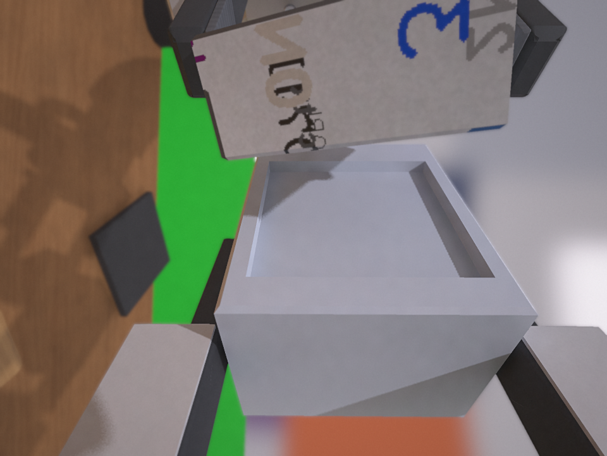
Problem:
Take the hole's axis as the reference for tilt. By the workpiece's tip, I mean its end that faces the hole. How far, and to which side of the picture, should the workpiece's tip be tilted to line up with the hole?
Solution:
12° to the left
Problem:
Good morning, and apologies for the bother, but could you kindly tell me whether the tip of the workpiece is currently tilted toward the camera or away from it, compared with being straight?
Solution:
Toward
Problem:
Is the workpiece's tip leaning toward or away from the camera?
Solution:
It's leaning toward the camera.
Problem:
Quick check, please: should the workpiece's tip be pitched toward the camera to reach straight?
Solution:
No
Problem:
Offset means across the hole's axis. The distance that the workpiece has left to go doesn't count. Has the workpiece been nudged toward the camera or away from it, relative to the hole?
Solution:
Away from it
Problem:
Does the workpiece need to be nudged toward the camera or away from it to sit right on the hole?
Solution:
Toward it
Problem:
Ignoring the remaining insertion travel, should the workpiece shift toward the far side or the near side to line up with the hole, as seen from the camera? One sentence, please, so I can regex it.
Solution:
It should shift toward the near side.
